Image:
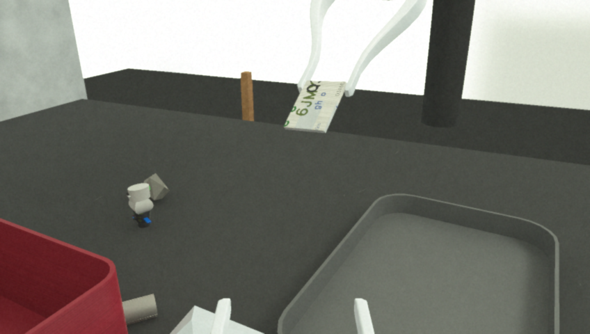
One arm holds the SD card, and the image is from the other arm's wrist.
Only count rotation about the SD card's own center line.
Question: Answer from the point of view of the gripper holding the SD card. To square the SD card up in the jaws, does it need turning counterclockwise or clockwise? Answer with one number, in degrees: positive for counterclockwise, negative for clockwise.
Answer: 7
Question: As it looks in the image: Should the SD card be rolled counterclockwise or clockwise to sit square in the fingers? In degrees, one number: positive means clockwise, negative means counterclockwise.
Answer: 7
